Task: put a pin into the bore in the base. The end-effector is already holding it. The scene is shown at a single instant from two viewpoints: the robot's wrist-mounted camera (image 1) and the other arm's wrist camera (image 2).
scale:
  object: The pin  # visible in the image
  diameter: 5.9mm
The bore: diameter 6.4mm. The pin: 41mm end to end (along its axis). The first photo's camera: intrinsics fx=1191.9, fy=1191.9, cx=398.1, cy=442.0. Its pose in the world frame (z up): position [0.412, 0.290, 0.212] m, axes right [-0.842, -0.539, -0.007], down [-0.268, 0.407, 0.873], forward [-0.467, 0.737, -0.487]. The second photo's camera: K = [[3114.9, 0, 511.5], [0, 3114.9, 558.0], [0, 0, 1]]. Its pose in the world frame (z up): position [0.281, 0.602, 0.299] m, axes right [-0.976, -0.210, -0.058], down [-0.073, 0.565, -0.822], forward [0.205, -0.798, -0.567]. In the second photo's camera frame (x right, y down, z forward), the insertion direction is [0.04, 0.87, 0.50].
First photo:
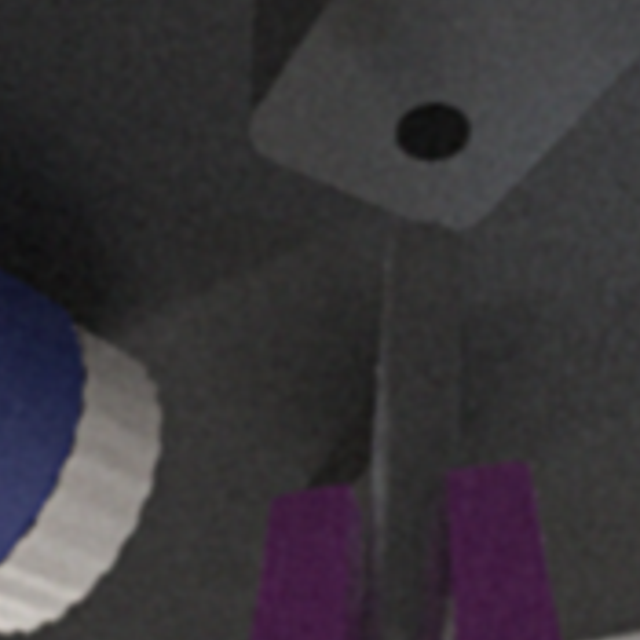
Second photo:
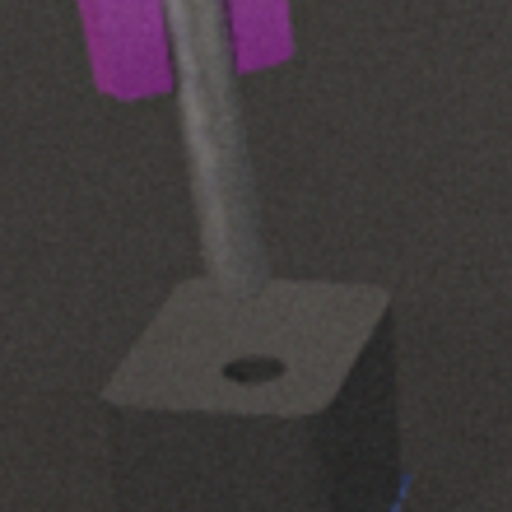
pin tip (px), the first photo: (425, 241)
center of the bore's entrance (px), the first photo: (433, 133)
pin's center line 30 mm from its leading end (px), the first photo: (407, 589)
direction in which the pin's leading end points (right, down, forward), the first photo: [0.05, -0.86, 0.51]
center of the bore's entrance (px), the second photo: (254, 369)
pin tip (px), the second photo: (240, 287)
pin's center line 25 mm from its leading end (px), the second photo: (198, 51)
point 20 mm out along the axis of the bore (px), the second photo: (237, 182)
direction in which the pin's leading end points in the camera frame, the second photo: [0.11, 0.82, 0.56]
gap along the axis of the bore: 10 mm
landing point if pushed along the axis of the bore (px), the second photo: (249, 380)
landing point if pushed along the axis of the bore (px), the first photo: (419, 152)
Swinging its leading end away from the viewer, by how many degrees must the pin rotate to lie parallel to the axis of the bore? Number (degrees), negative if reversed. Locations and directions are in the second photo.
-4
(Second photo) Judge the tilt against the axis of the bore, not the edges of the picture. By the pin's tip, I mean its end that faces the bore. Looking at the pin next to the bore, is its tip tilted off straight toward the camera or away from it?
Its tip is tilted off away from the camera.
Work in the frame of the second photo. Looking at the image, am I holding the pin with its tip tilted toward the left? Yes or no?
No
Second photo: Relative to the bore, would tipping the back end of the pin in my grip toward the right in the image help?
Yes
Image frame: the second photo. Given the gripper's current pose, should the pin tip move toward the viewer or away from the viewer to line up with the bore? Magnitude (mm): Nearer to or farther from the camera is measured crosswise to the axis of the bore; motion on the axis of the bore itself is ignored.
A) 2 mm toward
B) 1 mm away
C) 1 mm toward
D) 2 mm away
D
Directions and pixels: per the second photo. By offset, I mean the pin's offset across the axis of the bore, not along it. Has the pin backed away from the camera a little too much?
No
